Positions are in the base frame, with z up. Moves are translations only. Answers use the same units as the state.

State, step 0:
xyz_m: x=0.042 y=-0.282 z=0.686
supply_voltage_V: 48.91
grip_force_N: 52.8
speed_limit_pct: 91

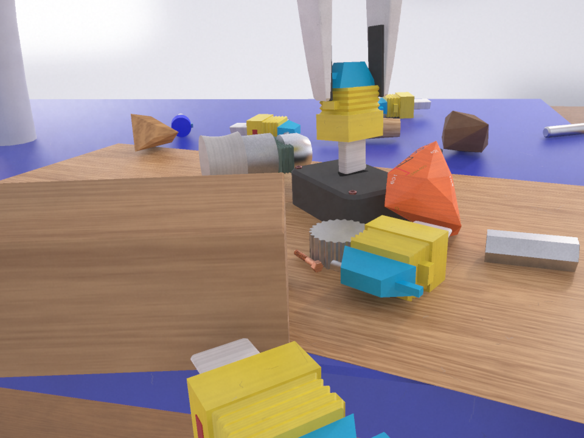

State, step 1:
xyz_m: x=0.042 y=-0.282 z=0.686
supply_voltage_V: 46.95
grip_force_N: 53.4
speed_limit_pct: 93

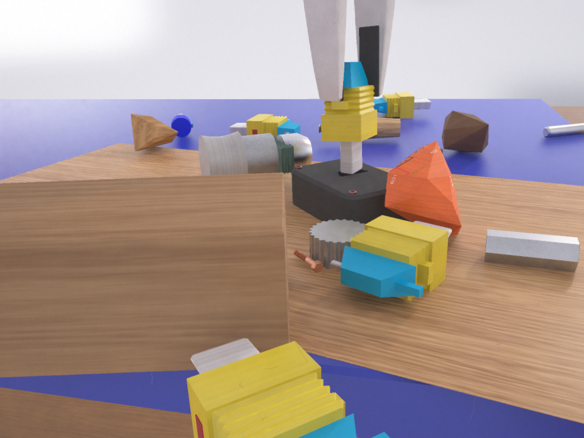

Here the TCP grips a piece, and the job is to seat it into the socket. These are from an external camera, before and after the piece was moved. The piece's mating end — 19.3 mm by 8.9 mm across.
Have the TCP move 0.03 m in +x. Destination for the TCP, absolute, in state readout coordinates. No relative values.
x=0.072 y=-0.282 z=0.686
